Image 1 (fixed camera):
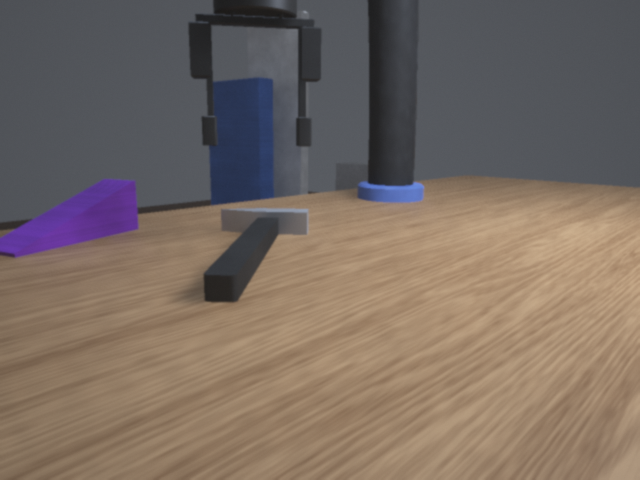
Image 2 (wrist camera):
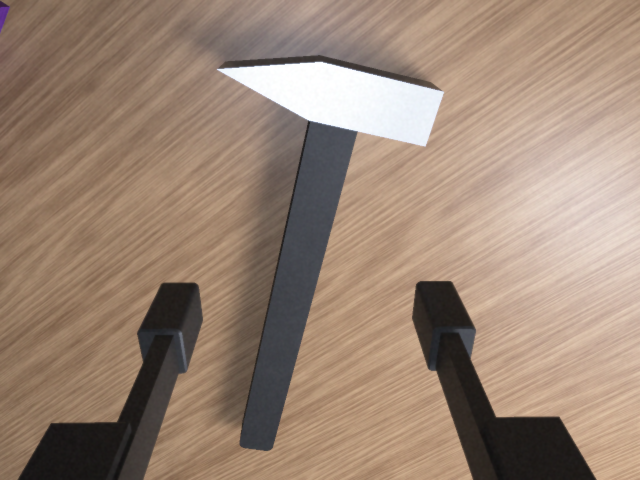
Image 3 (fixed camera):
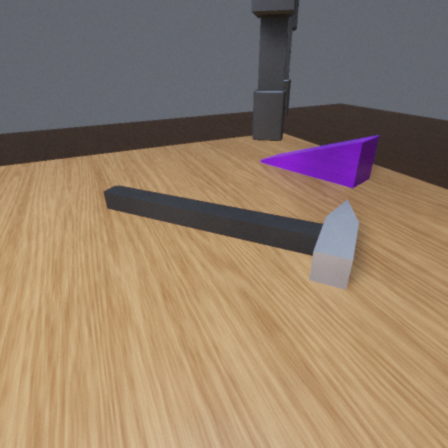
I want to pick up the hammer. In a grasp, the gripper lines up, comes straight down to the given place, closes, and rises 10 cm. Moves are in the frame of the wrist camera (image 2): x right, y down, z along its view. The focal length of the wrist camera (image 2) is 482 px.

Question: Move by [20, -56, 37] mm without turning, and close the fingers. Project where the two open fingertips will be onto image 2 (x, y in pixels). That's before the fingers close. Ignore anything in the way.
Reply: [281, 135] and [448, 136]

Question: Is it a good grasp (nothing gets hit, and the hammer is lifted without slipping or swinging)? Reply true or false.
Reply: false
